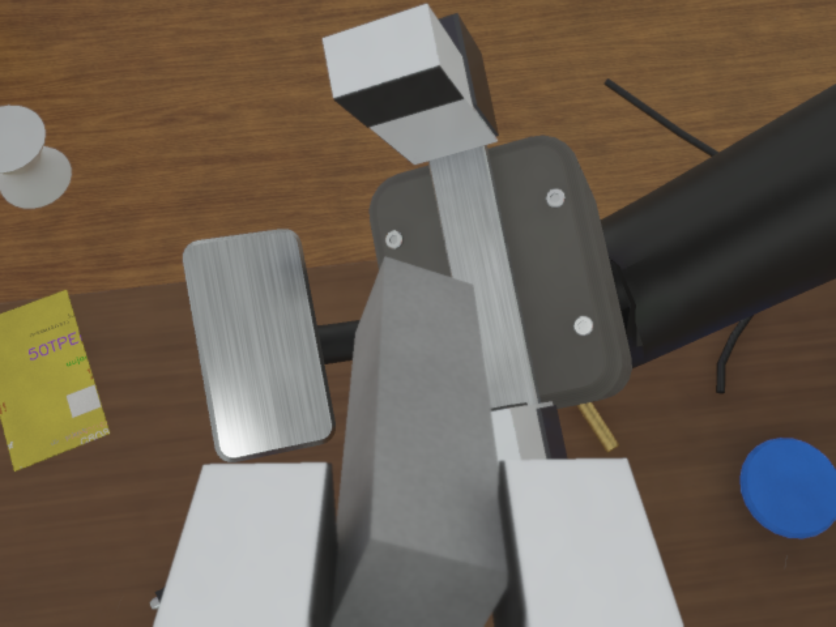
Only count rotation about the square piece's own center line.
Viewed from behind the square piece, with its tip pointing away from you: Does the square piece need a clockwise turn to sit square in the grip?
no
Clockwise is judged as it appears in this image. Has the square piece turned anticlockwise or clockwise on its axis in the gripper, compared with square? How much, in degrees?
20.4° clockwise
